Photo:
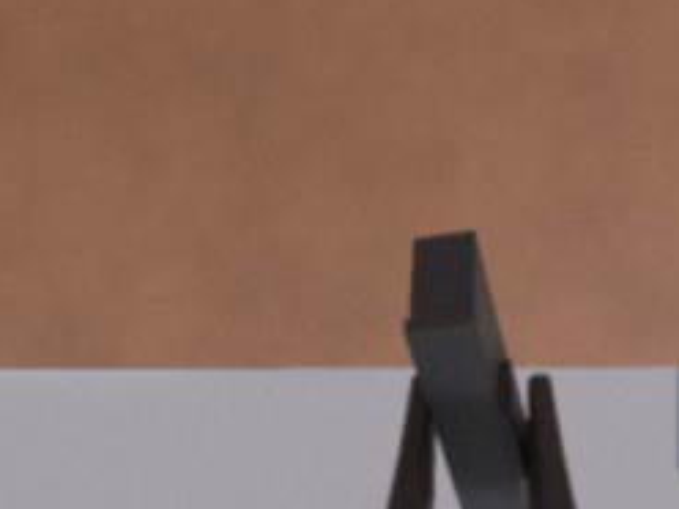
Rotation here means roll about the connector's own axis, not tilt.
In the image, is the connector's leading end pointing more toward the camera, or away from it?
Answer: away

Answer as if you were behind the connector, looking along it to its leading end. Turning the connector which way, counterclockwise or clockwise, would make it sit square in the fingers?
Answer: clockwise

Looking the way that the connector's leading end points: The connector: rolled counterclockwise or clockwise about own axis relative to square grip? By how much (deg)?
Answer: counterclockwise, 11°

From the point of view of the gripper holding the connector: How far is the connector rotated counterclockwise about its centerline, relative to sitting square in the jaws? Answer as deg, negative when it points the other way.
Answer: 11

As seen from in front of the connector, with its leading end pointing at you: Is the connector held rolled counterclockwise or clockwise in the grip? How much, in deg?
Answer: clockwise, 11°
